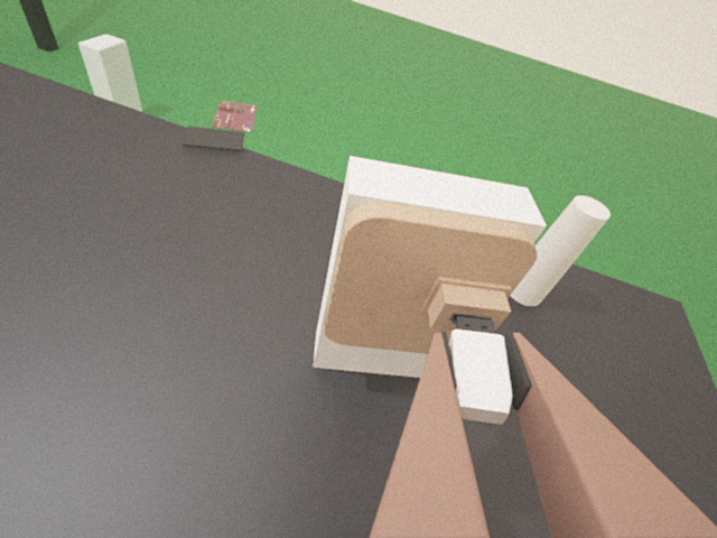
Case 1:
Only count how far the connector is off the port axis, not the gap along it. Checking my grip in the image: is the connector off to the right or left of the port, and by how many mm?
Right, 1.7 mm
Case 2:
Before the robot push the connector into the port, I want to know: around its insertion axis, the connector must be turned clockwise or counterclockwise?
Clockwise
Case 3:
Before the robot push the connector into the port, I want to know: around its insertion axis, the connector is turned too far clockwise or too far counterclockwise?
Too far counterclockwise
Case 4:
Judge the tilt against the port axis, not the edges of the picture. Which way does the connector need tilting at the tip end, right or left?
Left
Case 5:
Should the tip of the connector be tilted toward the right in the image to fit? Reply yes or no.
no
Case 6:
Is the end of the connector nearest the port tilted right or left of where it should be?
right
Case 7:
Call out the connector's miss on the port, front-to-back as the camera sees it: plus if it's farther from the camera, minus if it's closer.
-3.0 mm
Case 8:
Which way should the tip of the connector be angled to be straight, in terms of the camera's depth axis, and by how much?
Toward the camera, 7°
